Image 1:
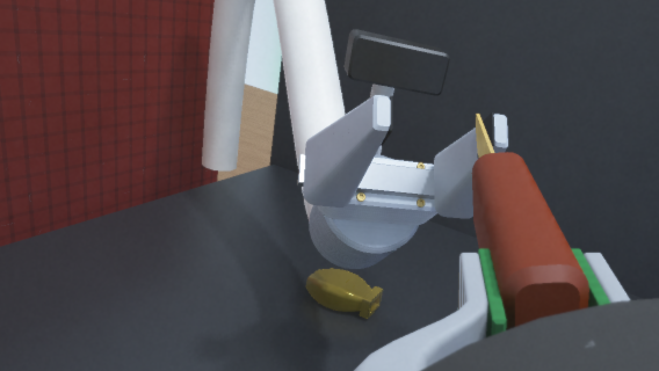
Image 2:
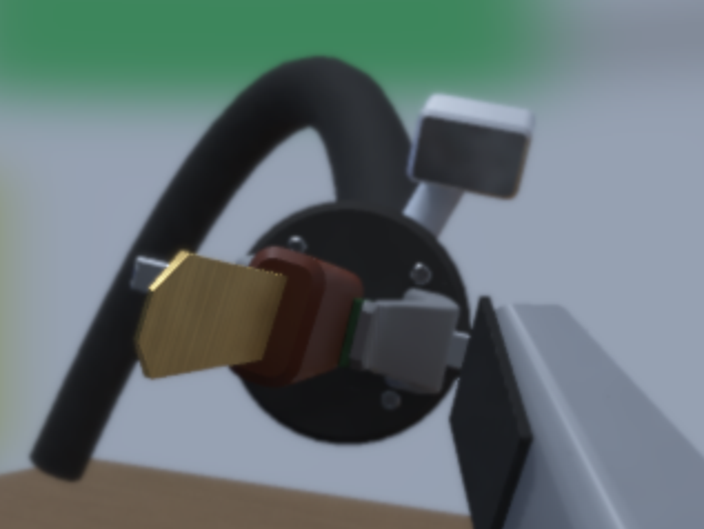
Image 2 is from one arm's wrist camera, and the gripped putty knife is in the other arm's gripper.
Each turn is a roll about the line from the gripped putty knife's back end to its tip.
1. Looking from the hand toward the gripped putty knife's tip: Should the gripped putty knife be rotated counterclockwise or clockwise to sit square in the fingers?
Clockwise
